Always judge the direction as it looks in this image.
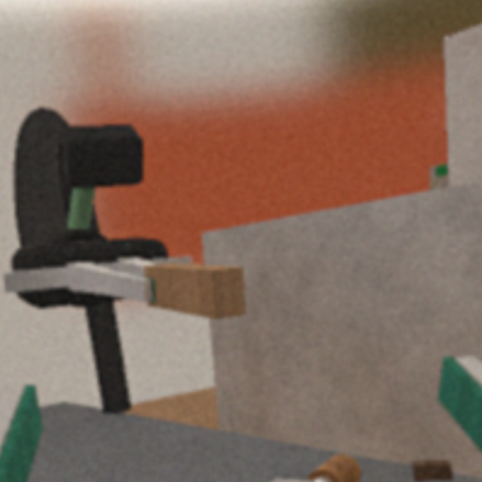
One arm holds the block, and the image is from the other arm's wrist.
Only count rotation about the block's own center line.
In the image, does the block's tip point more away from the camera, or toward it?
toward
